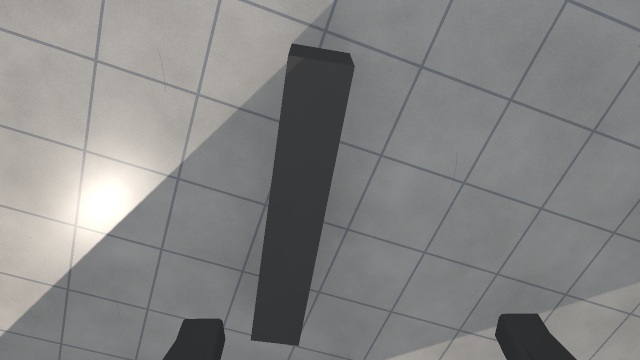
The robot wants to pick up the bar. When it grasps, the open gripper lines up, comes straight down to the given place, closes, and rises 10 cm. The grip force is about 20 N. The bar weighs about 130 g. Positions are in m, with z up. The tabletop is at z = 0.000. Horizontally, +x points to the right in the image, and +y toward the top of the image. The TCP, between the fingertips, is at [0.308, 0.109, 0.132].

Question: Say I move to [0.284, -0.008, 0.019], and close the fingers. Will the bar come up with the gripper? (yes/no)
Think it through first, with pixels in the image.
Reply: Open fingertips: [240, 332] and [355, 330]
Their height above the table: 0.019 m
Way in: clear.
The fingers overlap it by 0.011 m from their tips.
They only catch its edge, so the first finger pushes it aside.
Answer: no

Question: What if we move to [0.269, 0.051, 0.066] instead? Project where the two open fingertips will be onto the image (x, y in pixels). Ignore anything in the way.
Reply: [180, 315] and [335, 312]

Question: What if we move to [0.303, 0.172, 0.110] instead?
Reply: [195, 68] and [488, 64]

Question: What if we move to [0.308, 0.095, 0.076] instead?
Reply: [255, 248] and [436, 245]

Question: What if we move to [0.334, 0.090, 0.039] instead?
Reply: [322, 211] and [472, 208]
